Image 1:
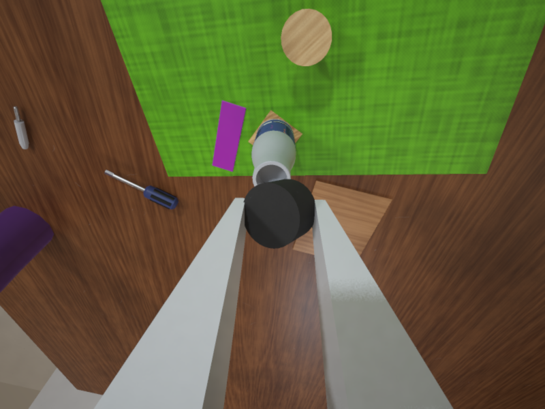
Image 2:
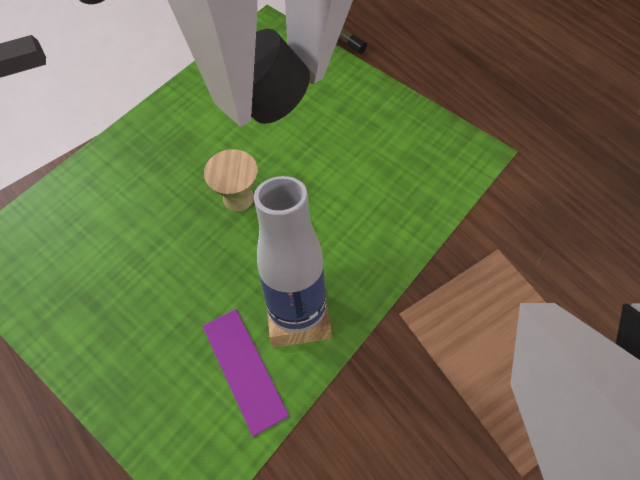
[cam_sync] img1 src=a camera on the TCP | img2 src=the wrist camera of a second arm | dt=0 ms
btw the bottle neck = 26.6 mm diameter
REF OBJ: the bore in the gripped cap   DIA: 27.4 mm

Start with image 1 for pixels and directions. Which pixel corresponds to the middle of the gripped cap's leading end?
(288, 208)
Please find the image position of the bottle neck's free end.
(271, 179)
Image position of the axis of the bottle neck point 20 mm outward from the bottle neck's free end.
(270, 192)
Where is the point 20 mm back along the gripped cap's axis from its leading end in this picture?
(269, 215)
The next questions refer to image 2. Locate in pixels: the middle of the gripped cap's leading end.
(279, 92)
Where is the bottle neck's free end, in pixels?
(280, 194)
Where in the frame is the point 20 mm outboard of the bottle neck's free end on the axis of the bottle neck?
(276, 163)
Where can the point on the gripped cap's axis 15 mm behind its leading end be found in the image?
(257, 69)
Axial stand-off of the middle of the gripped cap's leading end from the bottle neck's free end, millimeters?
50.3 mm
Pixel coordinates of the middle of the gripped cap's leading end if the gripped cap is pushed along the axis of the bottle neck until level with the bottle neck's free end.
(290, 177)
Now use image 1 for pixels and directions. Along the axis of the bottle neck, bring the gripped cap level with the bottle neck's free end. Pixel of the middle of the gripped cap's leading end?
(287, 172)
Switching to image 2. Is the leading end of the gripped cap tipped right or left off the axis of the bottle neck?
Right
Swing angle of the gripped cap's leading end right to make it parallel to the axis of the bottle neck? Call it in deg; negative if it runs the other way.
-32.3
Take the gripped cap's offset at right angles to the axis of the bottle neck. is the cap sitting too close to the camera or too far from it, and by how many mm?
too far from the camera, 10.7 mm
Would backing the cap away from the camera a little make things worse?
Yes
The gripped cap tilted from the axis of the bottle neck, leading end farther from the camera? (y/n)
Yes
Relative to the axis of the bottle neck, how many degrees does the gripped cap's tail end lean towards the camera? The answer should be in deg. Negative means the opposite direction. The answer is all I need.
4.9
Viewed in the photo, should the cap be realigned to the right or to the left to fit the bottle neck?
Left
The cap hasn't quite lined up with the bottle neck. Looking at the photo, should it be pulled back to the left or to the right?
It should be pulled back to the left.
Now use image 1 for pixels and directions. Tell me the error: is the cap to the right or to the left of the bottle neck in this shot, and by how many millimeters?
To the right, 10.9 millimeters
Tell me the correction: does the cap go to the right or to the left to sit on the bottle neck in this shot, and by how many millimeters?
To the left, 10.9 millimeters
